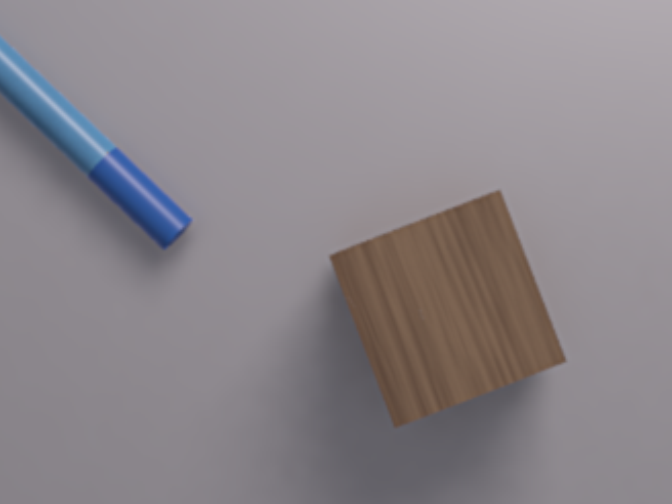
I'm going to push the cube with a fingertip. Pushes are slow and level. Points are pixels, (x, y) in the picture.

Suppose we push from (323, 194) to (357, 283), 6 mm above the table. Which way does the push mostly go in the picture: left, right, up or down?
down

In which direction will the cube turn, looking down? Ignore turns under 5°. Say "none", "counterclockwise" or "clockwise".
counterclockwise
